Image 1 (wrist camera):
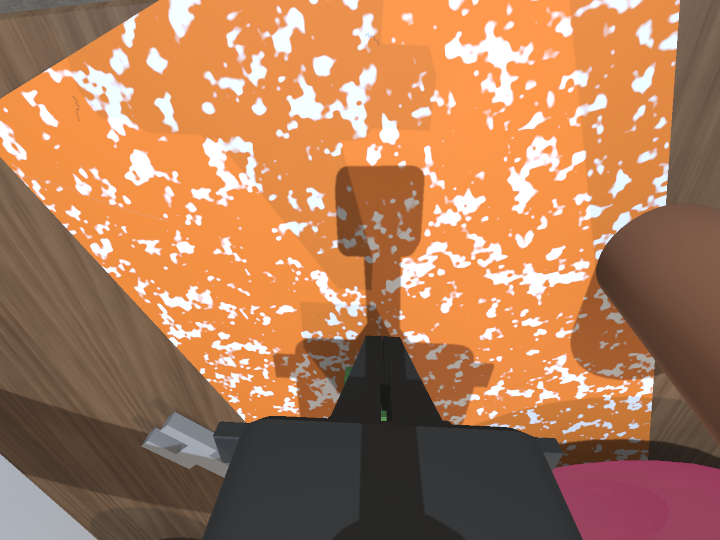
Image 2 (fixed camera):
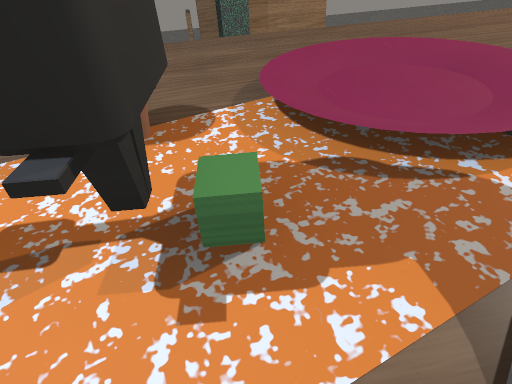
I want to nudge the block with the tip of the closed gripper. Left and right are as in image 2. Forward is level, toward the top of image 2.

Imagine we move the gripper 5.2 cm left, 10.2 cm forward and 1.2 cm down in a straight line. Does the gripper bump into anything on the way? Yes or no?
Yes
